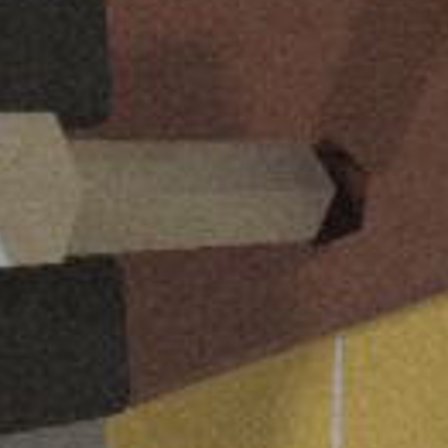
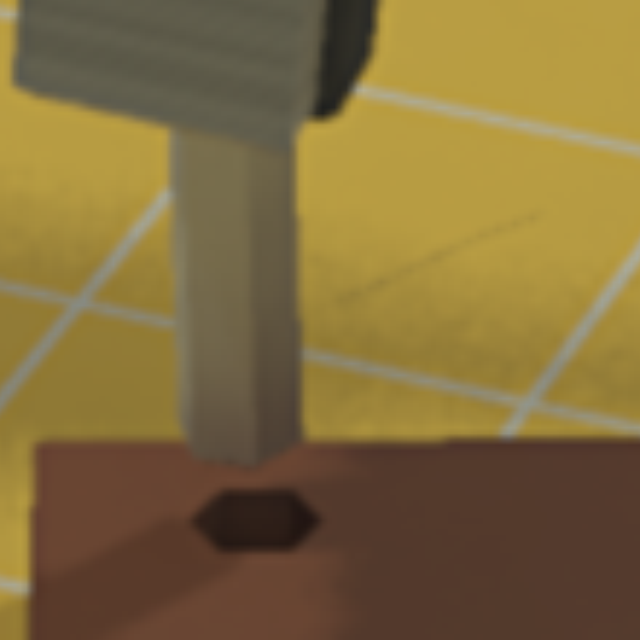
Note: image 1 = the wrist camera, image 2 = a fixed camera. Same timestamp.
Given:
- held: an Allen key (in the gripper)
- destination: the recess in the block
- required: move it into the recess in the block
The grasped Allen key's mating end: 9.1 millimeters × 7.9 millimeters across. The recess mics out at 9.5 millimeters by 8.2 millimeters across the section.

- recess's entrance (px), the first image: (323, 192)
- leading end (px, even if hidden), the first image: (290, 192)
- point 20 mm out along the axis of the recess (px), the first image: (191, 202)
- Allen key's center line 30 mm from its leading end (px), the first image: (73, 198)
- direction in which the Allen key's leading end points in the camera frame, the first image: [0.62, 0.00, 0.78]
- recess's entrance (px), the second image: (256, 520)
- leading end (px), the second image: (241, 437)
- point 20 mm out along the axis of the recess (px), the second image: (253, 276)
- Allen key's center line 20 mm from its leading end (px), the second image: (233, 194)
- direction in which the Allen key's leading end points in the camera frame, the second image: [0.02, 0.80, 0.60]
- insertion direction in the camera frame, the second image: [0.00, 0.81, 0.58]
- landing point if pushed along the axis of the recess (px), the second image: (242, 520)
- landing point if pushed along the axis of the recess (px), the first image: (332, 189)
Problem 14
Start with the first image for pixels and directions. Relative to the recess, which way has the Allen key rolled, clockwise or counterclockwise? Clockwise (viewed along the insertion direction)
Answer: clockwise
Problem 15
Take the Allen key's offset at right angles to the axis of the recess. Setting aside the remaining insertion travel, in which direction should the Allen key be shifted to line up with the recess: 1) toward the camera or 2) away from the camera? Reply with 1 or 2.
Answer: 2
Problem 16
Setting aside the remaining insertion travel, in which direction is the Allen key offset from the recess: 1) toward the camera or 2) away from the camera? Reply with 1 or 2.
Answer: 1
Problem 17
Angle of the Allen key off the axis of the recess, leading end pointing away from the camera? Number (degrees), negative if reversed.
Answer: 0.6
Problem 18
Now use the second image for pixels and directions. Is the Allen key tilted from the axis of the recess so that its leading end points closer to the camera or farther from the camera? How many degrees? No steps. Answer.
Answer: farther, 1.0°
